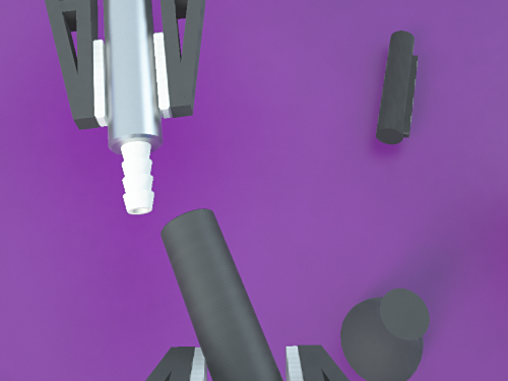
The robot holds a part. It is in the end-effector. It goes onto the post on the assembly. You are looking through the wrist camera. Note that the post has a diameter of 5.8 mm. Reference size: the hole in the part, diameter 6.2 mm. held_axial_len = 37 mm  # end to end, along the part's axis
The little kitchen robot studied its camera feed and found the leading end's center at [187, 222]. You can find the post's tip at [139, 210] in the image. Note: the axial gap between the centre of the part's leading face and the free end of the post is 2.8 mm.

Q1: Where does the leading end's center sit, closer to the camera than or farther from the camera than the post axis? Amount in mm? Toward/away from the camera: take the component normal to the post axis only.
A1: farther, 1.9 mm

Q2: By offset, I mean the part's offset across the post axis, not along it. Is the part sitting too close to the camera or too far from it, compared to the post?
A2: Too far

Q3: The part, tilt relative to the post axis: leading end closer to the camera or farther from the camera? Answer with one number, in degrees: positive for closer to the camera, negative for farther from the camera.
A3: -7

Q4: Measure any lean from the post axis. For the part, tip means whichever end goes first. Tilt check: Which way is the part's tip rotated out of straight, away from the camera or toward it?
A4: The tip is rotated 7° away from the camera.

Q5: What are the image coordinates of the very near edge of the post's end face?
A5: [139, 207]

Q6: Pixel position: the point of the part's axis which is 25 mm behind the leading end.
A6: [237, 354]

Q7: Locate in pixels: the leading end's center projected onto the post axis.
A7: [140, 225]

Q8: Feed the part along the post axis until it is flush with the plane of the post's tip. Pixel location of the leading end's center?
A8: [185, 208]
